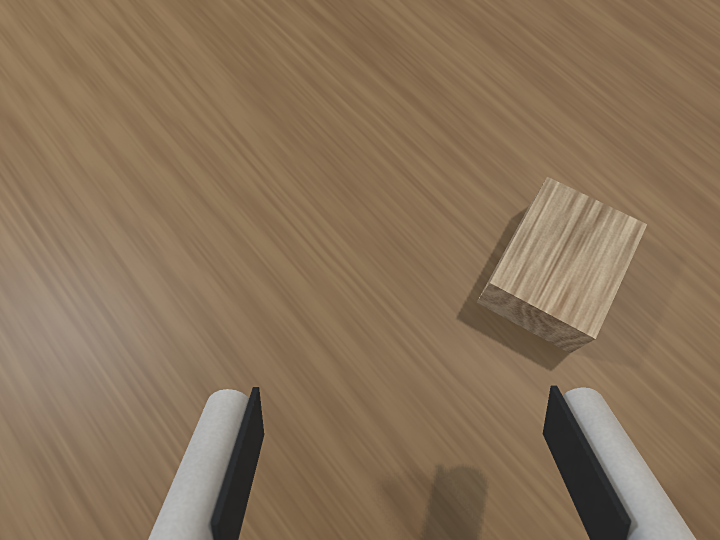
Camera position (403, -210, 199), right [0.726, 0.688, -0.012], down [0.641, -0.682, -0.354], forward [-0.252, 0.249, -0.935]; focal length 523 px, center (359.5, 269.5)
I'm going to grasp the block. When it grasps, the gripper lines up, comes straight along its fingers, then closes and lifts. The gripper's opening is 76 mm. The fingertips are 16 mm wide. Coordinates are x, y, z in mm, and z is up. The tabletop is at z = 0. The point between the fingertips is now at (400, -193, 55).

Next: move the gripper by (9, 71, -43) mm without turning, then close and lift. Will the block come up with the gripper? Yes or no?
Yes

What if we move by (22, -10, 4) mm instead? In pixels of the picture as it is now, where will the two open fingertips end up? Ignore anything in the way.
(288, 502) and (598, 501)

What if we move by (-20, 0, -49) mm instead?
(251, 386) and (458, 385)
